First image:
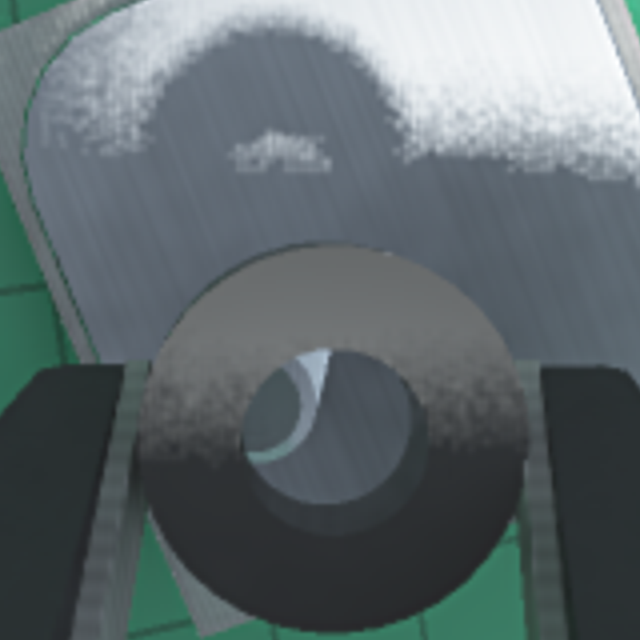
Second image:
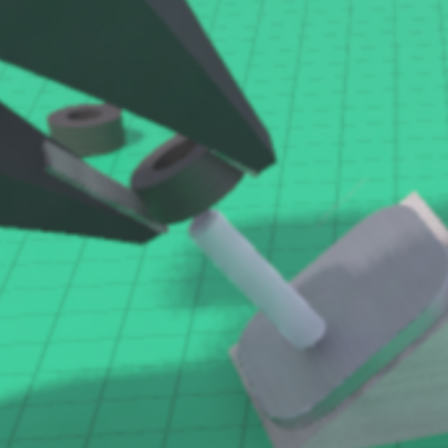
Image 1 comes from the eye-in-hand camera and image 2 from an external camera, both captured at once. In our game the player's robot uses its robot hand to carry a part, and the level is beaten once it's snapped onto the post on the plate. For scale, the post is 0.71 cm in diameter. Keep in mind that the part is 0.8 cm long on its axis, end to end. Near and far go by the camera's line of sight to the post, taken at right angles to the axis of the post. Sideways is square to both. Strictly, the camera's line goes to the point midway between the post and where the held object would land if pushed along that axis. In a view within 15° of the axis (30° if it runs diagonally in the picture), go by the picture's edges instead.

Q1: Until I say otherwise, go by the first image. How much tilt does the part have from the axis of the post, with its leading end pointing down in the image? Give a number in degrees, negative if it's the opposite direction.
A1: +5

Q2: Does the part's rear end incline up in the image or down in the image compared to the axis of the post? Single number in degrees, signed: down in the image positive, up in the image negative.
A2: -5

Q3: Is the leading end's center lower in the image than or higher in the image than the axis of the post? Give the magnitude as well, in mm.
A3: higher, 0.1 mm

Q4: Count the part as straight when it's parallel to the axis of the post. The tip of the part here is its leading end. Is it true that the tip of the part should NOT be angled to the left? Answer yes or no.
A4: yes

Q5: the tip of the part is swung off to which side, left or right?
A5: left

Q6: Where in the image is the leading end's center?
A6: [325, 420]

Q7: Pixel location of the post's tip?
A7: [252, 405]

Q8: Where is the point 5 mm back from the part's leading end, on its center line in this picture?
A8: [331, 433]

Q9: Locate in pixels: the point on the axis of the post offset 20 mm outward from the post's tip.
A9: [212, 503]

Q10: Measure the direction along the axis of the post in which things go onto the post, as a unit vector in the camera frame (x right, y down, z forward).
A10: [0.00, -0.12, 0.99]

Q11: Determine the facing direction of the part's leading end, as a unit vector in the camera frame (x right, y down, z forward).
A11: [-0.10, -0.03, 0.99]

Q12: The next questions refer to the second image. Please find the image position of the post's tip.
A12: [199, 220]

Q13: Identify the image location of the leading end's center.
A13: [202, 192]

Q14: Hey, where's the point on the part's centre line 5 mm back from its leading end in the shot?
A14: [186, 169]

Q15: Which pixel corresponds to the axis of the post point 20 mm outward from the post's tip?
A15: [121, 140]

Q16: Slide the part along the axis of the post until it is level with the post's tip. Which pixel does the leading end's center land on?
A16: [218, 208]

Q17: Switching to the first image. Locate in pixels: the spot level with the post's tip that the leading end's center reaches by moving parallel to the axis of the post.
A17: [328, 403]
